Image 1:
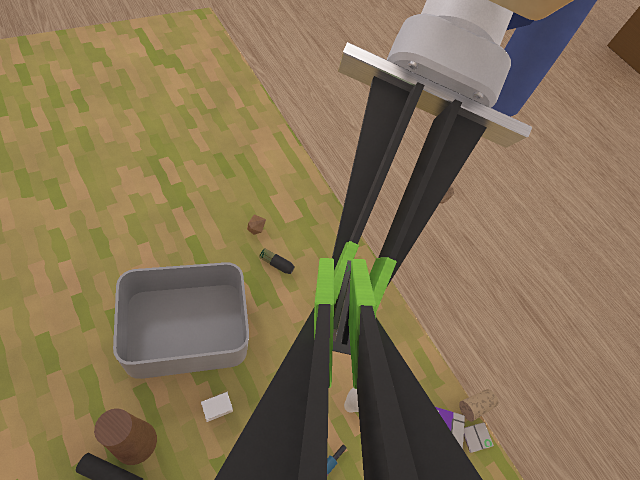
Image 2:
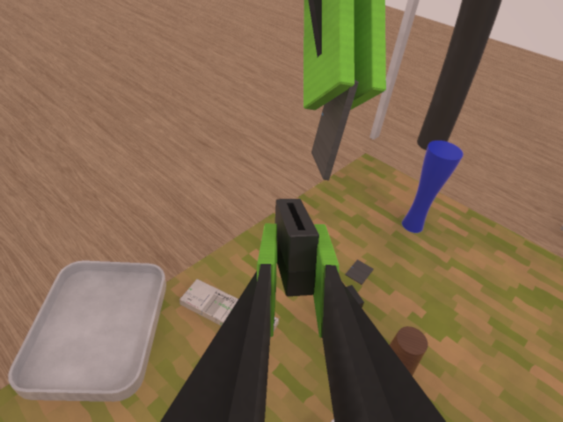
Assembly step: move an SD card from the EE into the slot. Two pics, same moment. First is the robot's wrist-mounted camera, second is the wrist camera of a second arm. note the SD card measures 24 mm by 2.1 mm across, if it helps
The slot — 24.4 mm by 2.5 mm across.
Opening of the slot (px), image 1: (349, 316)
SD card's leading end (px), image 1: (339, 311)
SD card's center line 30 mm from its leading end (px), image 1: (342, 295)
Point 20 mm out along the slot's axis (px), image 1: (359, 314)
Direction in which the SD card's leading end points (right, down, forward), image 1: [0.01, 0.34, 0.94]
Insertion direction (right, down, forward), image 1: [-0.12, 0.21, 0.97]
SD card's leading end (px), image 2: (319, 165)
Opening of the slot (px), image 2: (295, 214)
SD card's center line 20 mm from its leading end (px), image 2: (334, 110)
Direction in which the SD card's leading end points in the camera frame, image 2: [-0.21, 0.86, 0.47]
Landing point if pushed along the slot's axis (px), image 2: (315, 213)
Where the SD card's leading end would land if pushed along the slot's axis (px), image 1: (332, 314)
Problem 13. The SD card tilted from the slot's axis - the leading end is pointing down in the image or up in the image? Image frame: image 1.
Down
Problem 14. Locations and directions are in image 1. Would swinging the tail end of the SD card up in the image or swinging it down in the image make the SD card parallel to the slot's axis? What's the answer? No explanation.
Down
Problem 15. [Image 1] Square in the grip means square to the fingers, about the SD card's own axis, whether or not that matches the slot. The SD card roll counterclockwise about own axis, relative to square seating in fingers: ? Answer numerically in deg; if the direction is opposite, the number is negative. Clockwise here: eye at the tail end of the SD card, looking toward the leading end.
-12.5
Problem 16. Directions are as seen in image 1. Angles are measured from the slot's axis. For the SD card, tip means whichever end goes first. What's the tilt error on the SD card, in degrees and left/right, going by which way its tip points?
7.7° right
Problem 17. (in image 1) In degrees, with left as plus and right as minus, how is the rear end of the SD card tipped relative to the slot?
+7.7°
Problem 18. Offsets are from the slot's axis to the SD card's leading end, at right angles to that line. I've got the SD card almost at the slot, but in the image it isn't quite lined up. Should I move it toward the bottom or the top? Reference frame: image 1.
bottom
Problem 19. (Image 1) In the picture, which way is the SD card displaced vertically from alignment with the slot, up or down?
Up
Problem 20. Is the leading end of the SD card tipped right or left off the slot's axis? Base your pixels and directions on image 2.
Left
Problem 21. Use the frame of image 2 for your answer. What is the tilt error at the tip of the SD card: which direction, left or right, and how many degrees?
Left, 10.3°
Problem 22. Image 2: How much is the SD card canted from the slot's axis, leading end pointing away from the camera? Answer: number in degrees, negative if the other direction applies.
+3.6
